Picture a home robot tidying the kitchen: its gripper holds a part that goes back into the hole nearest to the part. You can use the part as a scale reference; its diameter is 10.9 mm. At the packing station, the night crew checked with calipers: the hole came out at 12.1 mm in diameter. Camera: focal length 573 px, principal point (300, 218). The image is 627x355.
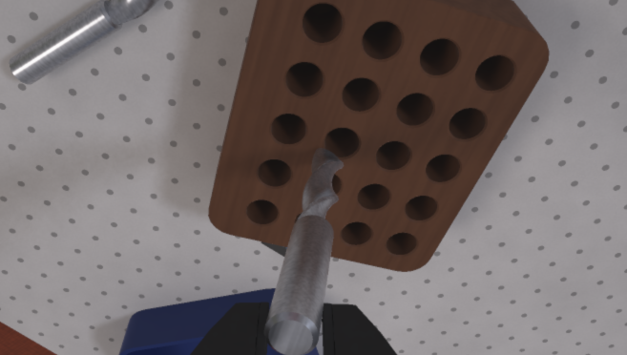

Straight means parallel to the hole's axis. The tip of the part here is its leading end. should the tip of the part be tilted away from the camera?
no
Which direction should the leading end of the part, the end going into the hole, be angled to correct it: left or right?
left
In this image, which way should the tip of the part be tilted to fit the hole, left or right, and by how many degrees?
Left, 5.1 degrees
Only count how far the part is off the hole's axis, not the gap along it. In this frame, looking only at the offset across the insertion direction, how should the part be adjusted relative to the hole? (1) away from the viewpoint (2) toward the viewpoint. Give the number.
2
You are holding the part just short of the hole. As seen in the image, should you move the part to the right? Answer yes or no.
Yes
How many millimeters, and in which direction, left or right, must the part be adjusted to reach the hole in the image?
4.8 mm, right
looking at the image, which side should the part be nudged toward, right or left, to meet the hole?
right
